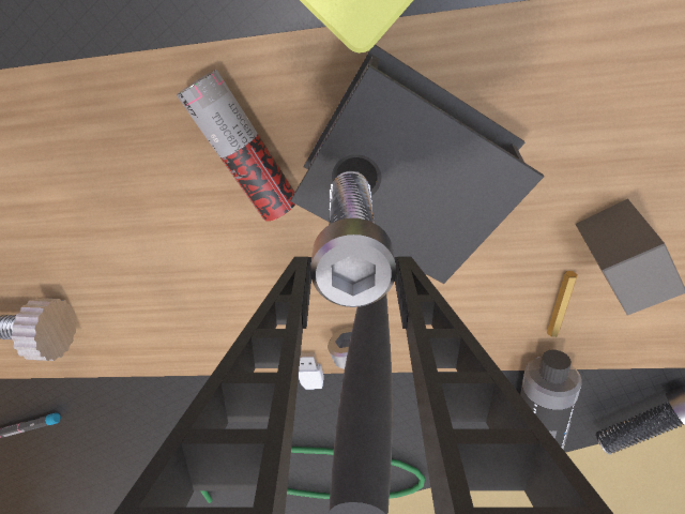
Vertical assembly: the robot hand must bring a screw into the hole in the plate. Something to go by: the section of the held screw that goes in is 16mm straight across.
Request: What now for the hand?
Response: Tilt the screw's rear end 5 deg to the left and 5 deg away from the viewer, pivoting on its tip. Move the screw 1.7 mm to the right and 0.8 mm toward the viewer. Then slide it straight in.
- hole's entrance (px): (356, 177)
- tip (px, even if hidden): (350, 189)
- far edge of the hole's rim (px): (353, 196)
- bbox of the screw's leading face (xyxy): [332, 172, 368, 205]
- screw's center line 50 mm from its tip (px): (352, 252)
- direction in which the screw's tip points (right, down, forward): [0.00, -0.51, 0.86]
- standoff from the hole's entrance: 9.2 mm
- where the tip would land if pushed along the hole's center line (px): (352, 178)
